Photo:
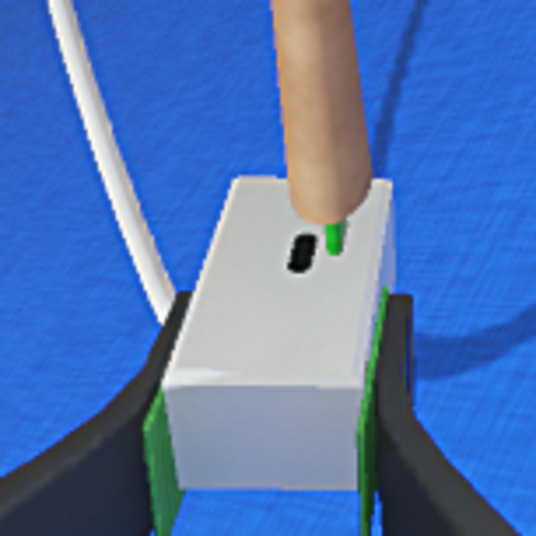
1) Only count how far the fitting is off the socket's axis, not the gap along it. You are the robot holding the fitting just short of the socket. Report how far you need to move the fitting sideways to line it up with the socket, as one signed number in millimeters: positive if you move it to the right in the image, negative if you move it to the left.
-4 mm

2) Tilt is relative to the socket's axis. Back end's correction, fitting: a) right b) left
a
